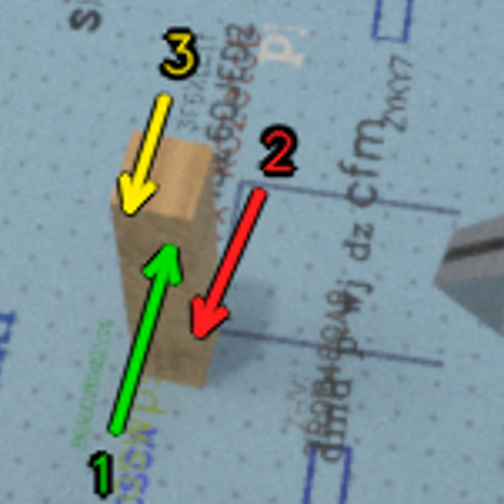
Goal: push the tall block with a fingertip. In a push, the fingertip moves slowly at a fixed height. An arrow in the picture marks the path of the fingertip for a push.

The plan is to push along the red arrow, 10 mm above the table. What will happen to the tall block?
It slides, and turns clockwise by about 45° (seen from above).
